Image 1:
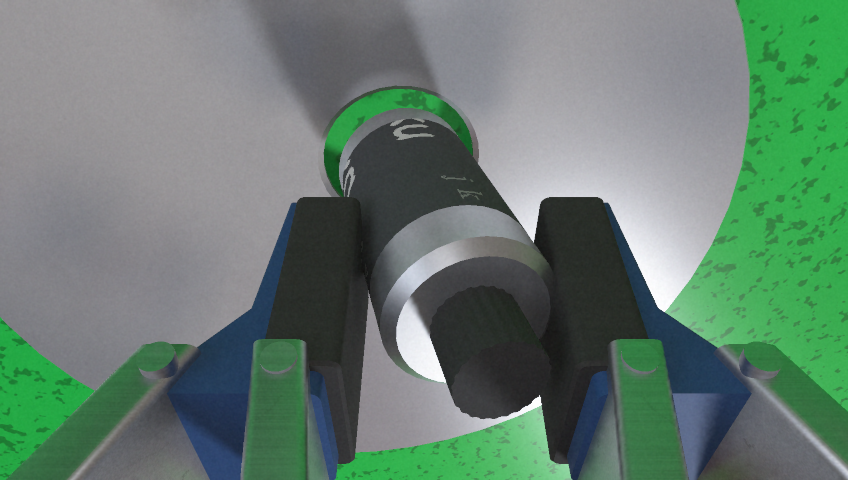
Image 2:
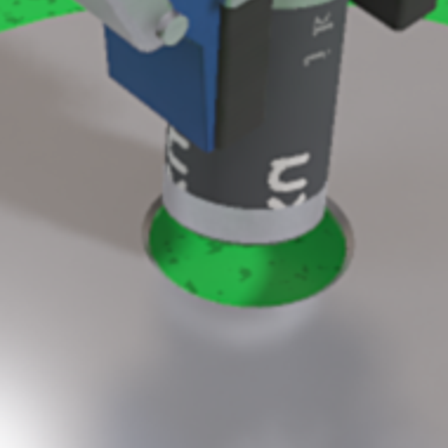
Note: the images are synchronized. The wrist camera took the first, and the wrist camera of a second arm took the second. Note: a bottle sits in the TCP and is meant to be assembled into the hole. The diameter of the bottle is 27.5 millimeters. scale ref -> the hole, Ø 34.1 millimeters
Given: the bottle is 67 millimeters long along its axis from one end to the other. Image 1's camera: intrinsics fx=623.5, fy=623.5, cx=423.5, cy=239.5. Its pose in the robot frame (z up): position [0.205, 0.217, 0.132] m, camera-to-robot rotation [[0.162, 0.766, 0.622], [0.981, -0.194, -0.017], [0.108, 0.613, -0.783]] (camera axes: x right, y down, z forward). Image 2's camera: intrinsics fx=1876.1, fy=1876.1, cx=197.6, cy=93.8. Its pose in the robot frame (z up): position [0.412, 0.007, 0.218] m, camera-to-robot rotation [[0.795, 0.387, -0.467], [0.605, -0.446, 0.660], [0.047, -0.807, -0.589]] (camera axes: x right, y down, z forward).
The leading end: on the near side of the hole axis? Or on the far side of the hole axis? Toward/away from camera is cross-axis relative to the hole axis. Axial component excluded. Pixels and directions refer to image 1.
Near side
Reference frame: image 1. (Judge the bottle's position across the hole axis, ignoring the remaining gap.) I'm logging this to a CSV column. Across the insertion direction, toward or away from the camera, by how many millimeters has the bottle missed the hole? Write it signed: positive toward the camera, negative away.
1.8
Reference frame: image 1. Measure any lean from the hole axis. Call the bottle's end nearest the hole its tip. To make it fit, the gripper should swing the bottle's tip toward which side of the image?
Right
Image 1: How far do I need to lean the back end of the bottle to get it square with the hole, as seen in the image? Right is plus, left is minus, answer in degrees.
-8°
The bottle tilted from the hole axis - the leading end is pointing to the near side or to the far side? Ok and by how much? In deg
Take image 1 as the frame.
Far side, 5°
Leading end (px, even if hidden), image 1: [400, 164]
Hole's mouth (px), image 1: [399, 161]
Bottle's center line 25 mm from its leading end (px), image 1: [427, 221]
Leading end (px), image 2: [242, 209]
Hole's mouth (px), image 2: [248, 235]
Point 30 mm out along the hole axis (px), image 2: [260, 93]
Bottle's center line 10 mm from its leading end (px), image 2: [247, 158]
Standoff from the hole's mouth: 4.5 mm
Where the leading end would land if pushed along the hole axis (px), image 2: [240, 230]
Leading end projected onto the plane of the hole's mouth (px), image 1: [399, 154]
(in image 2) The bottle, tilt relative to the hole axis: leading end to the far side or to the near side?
Near side
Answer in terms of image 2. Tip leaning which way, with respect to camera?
Toward the camera.
